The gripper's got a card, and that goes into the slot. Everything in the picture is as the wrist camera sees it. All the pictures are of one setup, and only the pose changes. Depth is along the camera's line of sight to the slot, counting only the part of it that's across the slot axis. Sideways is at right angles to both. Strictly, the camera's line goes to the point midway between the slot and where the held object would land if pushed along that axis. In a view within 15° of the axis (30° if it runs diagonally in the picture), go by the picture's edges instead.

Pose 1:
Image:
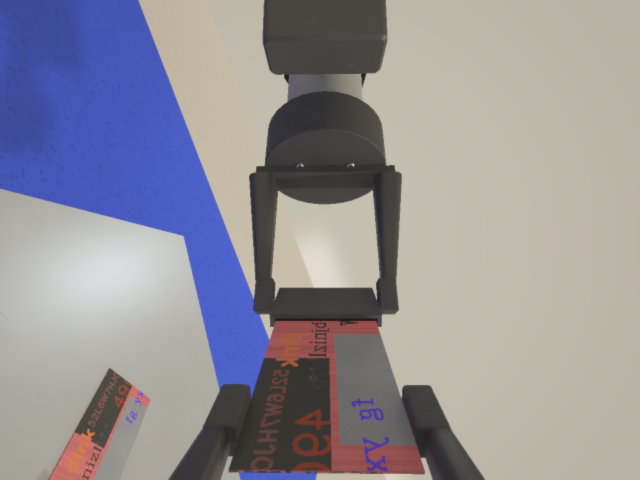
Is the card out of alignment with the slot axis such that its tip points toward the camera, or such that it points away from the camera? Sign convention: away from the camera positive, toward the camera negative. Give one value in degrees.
0.0
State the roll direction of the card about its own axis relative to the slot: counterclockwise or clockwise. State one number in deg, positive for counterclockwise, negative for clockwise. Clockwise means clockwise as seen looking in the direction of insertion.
0.0

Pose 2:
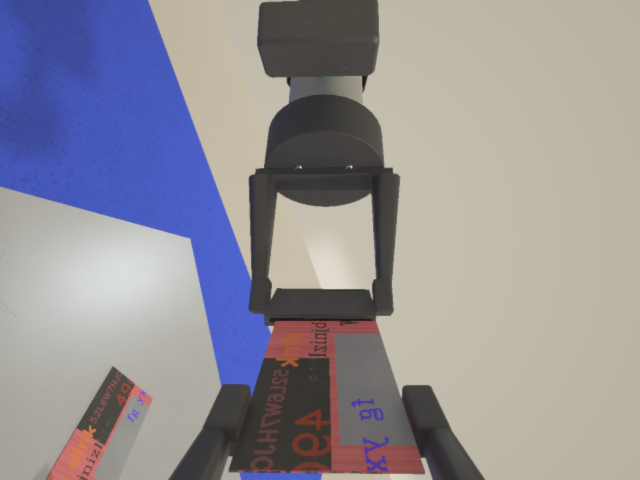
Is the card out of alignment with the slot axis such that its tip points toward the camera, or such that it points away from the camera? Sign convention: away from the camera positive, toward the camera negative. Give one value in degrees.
-0.9
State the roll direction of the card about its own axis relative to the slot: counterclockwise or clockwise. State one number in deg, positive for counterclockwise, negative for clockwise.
0.0

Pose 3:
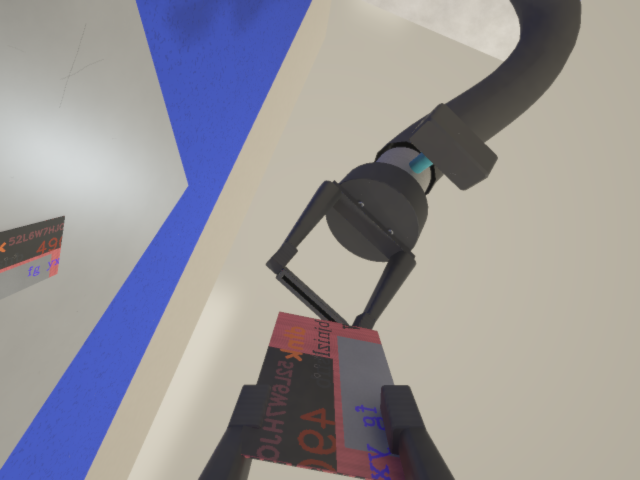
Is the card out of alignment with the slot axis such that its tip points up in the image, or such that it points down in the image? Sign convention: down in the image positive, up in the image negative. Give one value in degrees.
-14.5
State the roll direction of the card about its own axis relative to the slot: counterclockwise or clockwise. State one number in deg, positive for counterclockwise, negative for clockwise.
31.2

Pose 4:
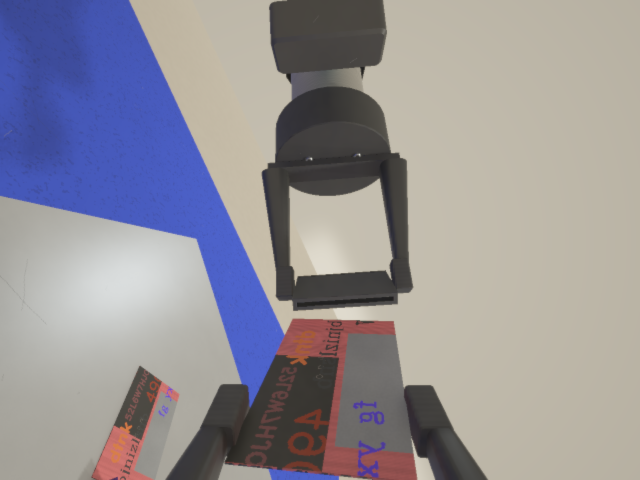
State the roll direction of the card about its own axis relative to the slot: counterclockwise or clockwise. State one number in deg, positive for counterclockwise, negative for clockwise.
-1.6

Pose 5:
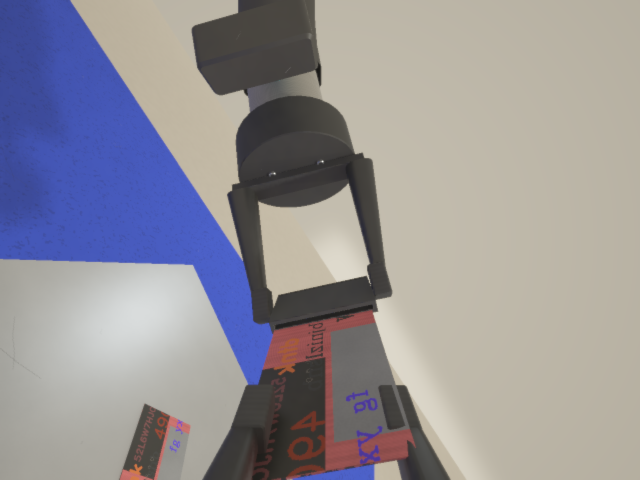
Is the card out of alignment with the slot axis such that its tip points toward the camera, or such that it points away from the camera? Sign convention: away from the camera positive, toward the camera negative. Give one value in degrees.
-0.2
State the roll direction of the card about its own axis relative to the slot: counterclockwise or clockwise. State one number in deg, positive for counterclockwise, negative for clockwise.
0.0

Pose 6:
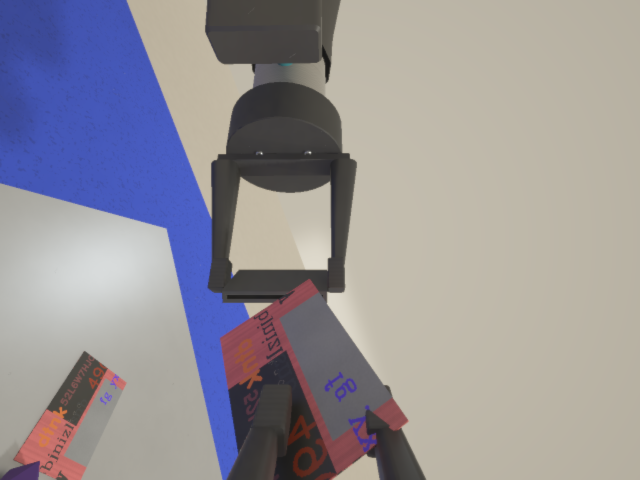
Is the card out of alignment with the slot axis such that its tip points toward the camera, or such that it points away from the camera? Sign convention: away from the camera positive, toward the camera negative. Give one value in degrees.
-1.4
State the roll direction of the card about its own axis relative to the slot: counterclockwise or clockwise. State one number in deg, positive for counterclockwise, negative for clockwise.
27.8
